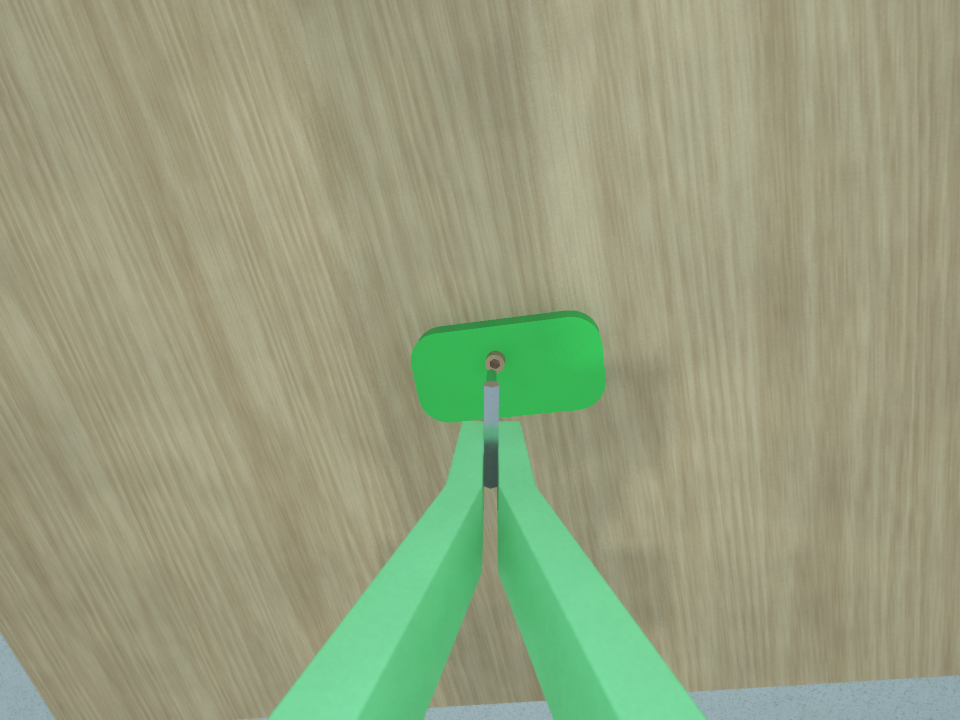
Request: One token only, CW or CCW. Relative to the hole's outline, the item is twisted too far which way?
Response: CW

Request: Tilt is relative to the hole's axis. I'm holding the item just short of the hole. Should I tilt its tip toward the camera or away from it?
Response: Toward the camera.

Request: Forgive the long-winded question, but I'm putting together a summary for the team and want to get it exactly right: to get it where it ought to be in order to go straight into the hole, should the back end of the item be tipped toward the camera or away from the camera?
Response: Away

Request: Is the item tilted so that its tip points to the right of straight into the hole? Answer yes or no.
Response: no
